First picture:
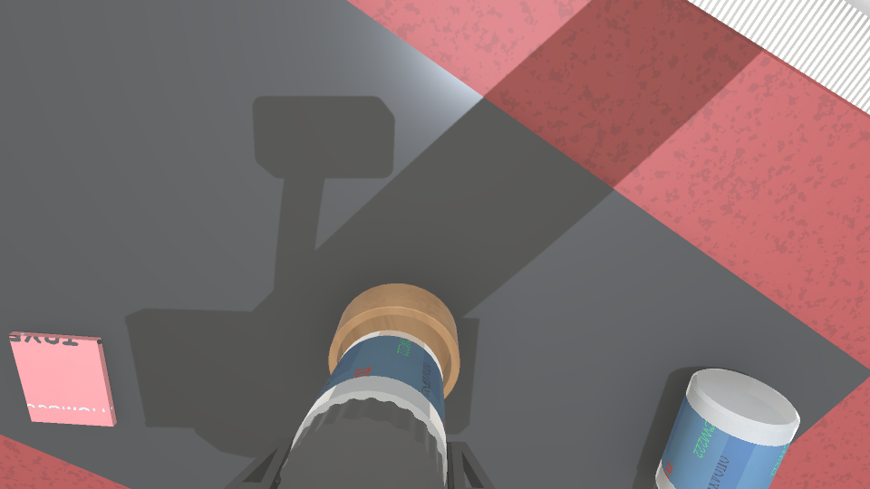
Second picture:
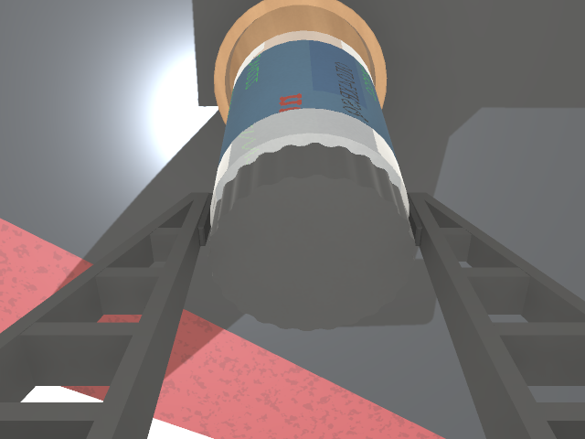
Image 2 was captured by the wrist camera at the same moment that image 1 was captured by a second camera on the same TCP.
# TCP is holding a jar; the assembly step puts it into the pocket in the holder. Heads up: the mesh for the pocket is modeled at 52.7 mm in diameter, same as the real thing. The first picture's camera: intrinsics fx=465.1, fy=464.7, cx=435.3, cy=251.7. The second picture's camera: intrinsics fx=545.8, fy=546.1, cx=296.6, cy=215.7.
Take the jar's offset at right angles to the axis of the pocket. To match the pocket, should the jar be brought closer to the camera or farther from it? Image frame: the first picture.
Farther
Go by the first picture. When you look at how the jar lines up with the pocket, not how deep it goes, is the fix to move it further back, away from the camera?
Yes
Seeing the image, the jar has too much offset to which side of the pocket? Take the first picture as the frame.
The left
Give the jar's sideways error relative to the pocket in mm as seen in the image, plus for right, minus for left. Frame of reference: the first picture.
-1.2 mm
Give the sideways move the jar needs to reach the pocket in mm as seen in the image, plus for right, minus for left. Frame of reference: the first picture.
+1.2 mm
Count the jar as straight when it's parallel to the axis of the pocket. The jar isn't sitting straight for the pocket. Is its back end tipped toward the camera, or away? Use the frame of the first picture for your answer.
Toward
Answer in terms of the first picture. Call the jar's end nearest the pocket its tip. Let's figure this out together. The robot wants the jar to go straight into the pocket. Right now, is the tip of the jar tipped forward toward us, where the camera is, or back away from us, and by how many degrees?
Back away from us, 14.6 degrees.
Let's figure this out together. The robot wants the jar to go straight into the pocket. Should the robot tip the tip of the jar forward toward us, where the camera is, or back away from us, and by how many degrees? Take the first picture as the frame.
Forward toward us, 14.6 degrees.
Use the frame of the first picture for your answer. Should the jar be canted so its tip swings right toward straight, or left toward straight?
Left
